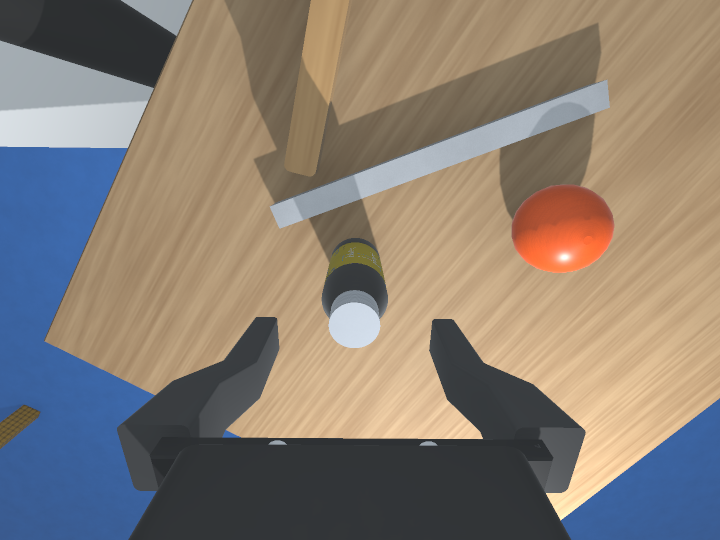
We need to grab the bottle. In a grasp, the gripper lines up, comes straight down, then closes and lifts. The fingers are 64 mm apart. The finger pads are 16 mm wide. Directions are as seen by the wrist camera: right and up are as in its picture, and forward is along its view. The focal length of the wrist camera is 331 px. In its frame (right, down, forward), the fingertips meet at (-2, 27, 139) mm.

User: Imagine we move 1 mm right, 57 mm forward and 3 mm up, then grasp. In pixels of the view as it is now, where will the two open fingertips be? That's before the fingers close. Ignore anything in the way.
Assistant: (303, 311) and (411, 312)

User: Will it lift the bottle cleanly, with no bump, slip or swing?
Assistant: Yes.
